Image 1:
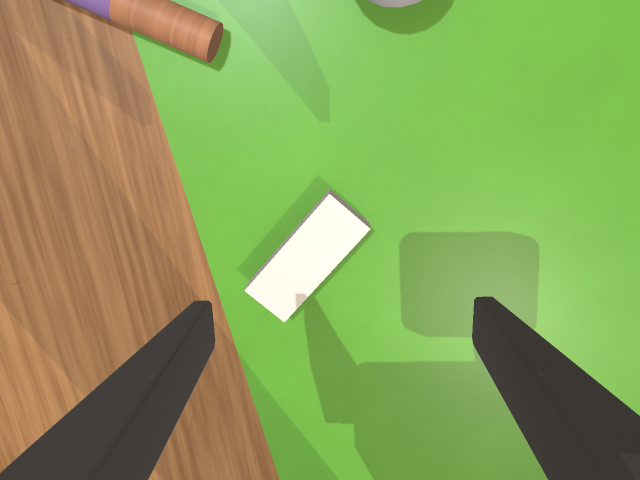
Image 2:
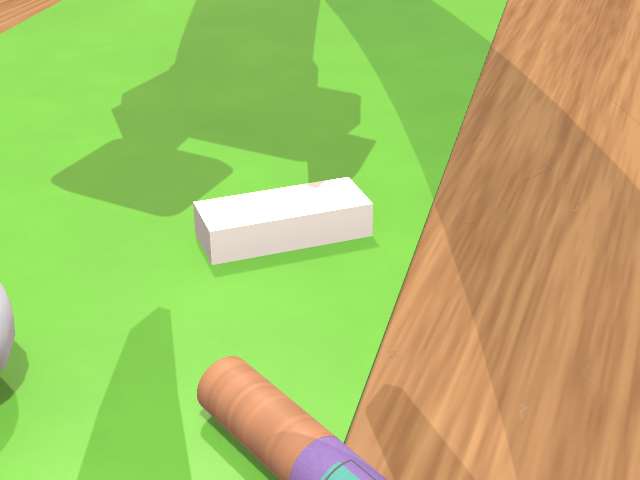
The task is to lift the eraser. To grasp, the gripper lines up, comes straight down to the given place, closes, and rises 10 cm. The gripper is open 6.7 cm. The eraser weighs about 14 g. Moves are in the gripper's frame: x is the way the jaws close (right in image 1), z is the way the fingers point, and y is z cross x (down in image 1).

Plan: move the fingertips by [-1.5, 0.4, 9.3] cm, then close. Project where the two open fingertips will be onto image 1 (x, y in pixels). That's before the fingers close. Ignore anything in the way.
[230, 241] and [381, 238]

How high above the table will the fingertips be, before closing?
0.7 cm

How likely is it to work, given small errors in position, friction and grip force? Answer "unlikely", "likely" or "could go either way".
likely

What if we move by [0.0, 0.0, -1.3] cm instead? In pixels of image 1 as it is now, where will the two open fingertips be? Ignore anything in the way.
[199, 346] and [488, 343]

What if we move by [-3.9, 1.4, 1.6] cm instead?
[103, 344] and [324, 342]
